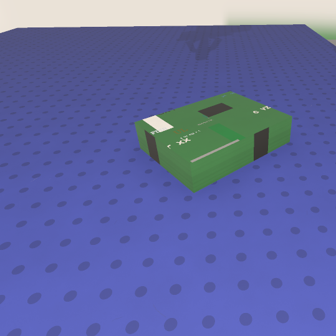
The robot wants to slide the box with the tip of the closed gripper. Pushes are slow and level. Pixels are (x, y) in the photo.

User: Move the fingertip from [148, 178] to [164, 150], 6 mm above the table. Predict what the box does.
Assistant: It slides, and turns clockwise by about 20° (seen from above).
